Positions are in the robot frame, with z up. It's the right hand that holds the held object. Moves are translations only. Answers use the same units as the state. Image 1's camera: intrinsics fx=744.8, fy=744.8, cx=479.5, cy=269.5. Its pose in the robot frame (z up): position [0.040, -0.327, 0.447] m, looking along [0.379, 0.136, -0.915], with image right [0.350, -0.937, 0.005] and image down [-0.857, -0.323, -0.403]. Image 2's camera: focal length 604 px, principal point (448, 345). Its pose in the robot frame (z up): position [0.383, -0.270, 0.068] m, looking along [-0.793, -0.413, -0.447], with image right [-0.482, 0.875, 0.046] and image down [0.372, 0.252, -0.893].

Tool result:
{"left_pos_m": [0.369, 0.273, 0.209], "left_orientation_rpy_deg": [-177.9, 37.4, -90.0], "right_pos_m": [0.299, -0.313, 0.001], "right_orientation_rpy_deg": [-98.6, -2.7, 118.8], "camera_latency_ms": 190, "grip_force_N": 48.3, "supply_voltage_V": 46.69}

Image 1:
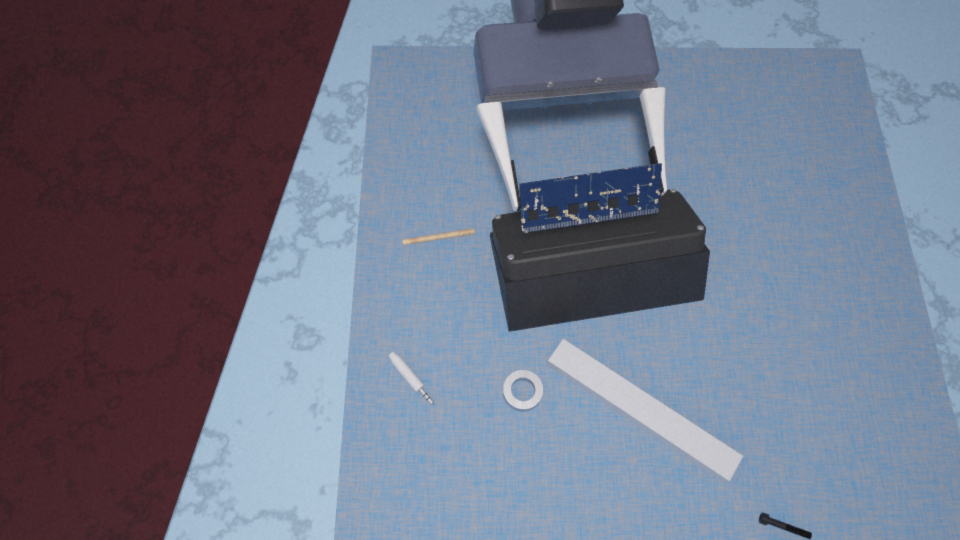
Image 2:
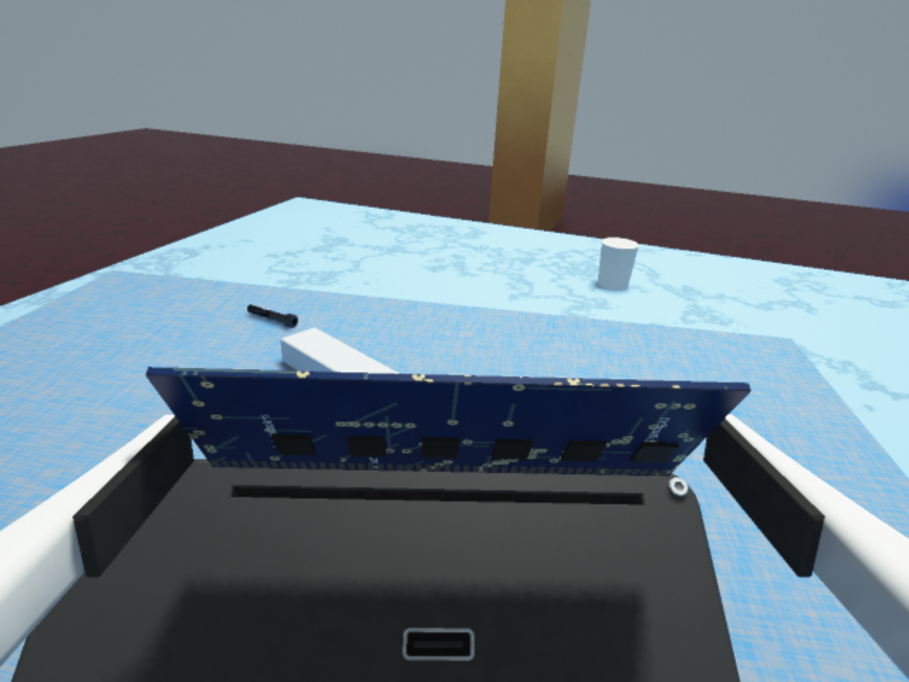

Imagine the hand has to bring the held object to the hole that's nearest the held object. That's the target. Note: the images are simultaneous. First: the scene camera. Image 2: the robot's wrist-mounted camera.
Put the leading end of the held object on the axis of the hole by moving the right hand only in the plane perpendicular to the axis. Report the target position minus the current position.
[0.000, 0.000, 0.000]

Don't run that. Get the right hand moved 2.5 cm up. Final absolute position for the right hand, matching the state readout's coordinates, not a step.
[0.299, -0.313, 0.026]
